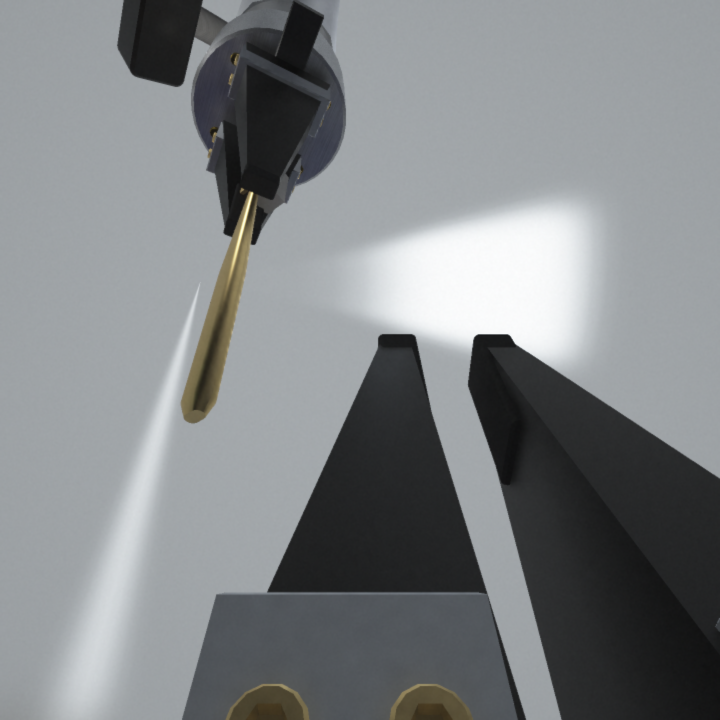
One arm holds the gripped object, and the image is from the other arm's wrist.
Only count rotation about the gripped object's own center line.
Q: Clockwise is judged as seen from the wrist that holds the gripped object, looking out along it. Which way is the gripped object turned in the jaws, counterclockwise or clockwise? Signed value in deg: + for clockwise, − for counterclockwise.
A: -28
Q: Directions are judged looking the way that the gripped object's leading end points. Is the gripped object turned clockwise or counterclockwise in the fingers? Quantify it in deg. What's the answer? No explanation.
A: 28 degrees counterclockwise
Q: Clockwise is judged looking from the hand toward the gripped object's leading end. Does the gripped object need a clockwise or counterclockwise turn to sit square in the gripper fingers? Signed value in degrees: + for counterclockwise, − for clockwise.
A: -28
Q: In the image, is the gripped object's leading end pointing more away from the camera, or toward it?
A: toward
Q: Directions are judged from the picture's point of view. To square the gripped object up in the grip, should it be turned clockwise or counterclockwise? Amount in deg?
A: 28 degrees counterclockwise
